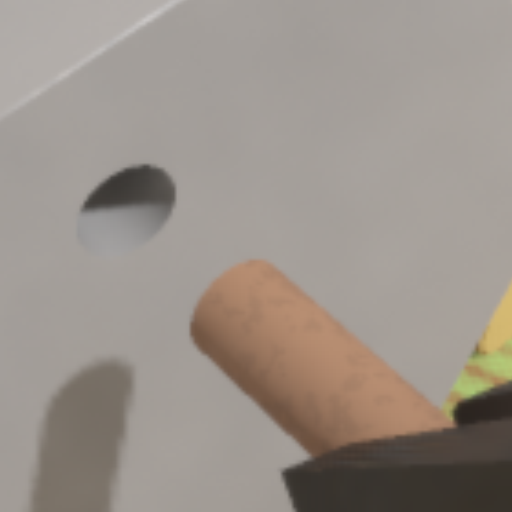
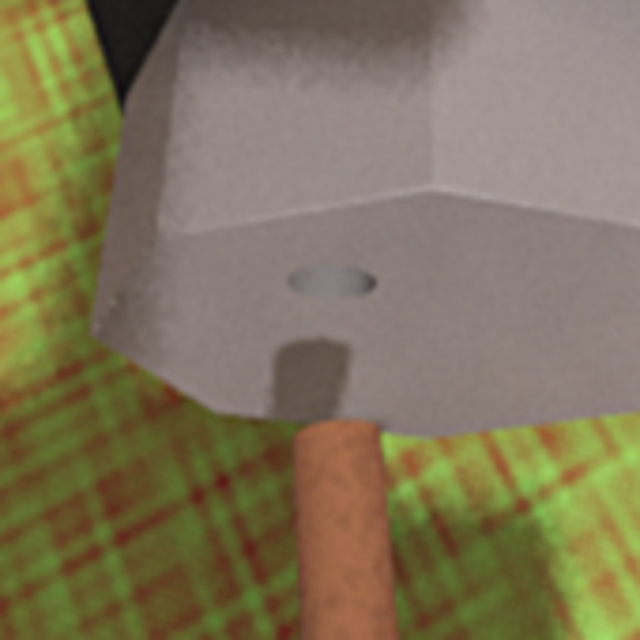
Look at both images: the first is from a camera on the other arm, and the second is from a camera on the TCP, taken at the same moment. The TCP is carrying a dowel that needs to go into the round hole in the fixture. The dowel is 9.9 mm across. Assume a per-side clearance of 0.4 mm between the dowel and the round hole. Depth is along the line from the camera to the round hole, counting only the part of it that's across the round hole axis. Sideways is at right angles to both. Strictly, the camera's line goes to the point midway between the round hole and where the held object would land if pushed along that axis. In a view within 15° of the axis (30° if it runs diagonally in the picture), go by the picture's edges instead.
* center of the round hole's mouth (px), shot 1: (126, 211)
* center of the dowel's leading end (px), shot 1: (235, 306)
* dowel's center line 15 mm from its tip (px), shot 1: (345, 407)
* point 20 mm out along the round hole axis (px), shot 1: (236, 344)
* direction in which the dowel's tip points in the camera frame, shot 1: [-0.55, -0.49, 0.68]
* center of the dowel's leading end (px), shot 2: (336, 436)
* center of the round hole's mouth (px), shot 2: (332, 282)
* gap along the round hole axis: 18 mm
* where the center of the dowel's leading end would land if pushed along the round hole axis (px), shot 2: (342, 276)
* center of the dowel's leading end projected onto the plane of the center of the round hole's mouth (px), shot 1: (139, 192)
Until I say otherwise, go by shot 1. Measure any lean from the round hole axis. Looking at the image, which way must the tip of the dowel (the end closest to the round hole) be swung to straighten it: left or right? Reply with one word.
right
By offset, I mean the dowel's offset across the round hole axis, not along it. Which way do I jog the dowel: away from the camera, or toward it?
away
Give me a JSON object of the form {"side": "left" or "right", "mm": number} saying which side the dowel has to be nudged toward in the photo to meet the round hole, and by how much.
{"side": "left", "mm": 2}
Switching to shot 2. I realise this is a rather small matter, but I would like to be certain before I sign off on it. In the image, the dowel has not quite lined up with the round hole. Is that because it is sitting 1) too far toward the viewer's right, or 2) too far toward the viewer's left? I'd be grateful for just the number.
1
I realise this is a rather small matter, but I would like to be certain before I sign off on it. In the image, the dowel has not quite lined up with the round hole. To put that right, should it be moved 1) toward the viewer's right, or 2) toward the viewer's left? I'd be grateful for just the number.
2
